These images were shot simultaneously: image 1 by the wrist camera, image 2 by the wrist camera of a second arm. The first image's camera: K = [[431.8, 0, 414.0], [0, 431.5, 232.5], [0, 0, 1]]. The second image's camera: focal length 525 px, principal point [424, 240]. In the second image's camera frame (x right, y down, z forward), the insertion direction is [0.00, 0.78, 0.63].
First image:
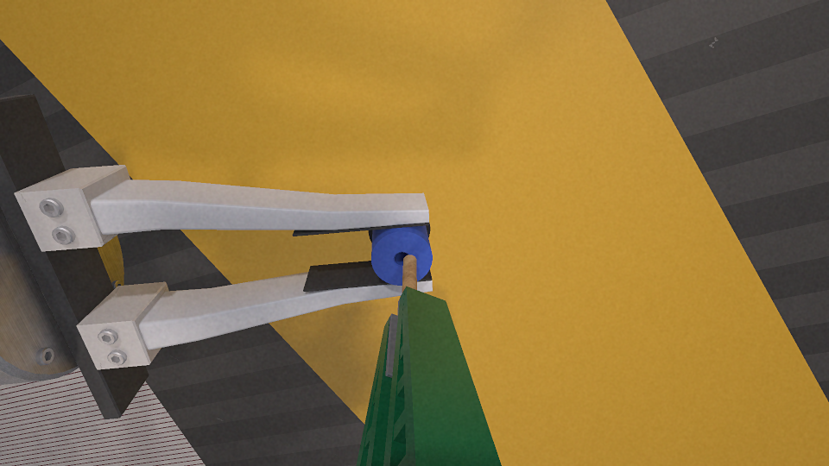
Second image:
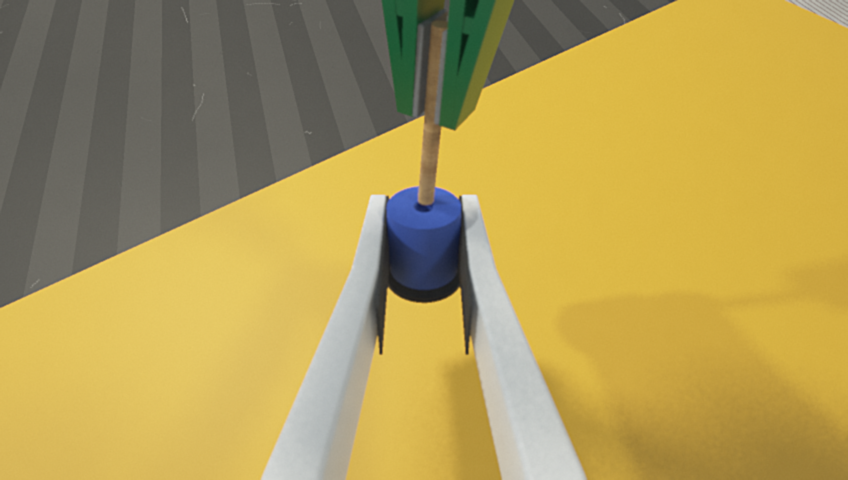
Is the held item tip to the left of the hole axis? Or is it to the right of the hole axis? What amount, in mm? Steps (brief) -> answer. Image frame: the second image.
Tip at [425, 199], hole at [423, 206]
Gap along the axis ≈ 0.3 mm
Pushed straight in, it lands at [425, 200]
Its miss has a component of 1.8 px to the right
Scale that way ≈ 4.05 px/mm
Offset = 1.8 / 4.05 = 0.4 mm
=> right, 0.4 mm
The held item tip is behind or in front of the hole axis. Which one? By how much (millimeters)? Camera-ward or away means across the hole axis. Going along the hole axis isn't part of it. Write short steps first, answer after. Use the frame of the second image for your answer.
The second image: tip at [425, 199], hole at [423, 206]
The first image: tip at [410, 260], hole at [402, 259]
Let g be the gap along the axis, d the offset away from the second image's camera, and s the offset to the right in the second image
s ≈ 0.4 mm
In the second image it looks 1.6 mm out along the axis: 0.82 g + 0.58 d = 1.6
In the first image it looks 2.3 mm across the axis (right is positive): 1.0 d - 0.01 s = 2.3
Solving: g = 0.3 mm, d = 2.3 mm
=> behind, 2.3 mm
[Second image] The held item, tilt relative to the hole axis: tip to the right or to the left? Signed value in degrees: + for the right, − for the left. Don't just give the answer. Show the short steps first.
Tip at [425, 199]
30 mm back along its center line: [436, 87]
If it were straight, that would be at [426, 83]
The difference has a component of 9.8 px to the right
At about 4.75 px/mm, that's 9.8 / 4.75 = 2.1 mm
Its rear end leans asin(2.1 / 30) = 4° that way, so its tip points to the left
=> -4
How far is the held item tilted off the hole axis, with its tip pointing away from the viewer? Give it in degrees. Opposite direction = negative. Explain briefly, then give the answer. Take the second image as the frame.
If it were straight, the held item would be seen about 55° from end-on
It's seen about 51° from end-on
Its rear end leans 55 - 51 = 4° toward the viewer, so its tip points away from the viewer
=> 4
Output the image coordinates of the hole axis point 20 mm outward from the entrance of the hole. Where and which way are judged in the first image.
[405, 296]
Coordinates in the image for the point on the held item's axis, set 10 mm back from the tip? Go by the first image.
[409, 279]
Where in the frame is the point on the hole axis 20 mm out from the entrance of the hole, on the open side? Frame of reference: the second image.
[424, 132]
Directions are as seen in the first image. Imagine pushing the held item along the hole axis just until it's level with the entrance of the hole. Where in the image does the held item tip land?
[409, 260]
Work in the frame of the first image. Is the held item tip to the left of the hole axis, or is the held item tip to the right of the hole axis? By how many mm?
right, 2.3 mm
